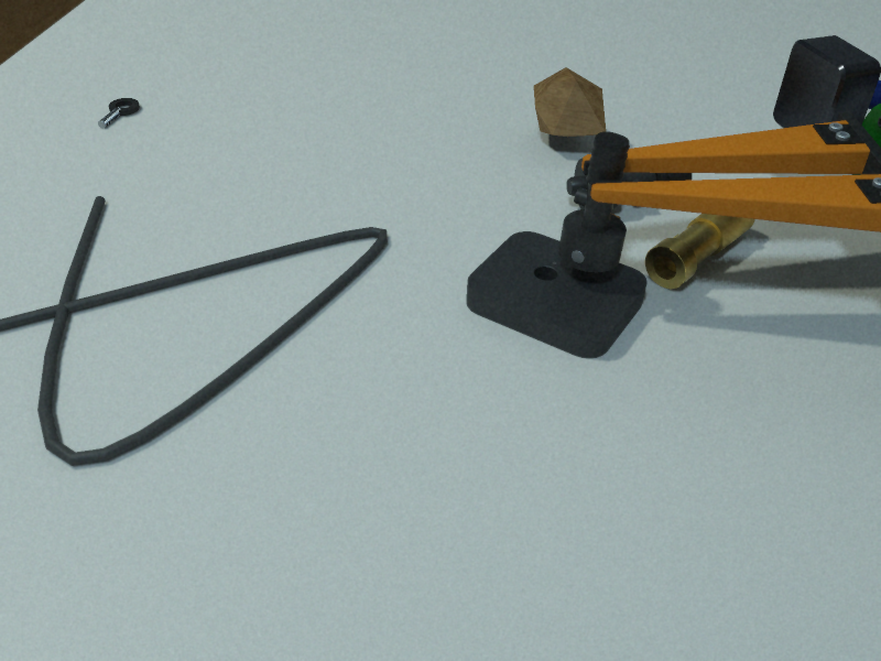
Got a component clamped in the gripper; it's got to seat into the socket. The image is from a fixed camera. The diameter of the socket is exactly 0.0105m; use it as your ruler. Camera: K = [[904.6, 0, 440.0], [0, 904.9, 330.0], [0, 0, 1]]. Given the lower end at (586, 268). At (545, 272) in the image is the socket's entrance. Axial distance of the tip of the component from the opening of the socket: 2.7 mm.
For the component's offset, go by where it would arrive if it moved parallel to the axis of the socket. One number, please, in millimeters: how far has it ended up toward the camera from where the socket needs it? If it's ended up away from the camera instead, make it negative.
-4.0 mm
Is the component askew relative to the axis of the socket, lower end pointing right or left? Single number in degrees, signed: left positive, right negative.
2
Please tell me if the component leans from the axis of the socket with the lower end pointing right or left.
left
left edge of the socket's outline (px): (534, 271)
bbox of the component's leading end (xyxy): [577, 263, 595, 273]
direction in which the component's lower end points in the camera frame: [-0.06, 0.76, 0.65]
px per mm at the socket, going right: 2.2
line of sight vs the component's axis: 55°
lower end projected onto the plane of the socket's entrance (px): (585, 273)
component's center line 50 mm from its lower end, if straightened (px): (602, 171)
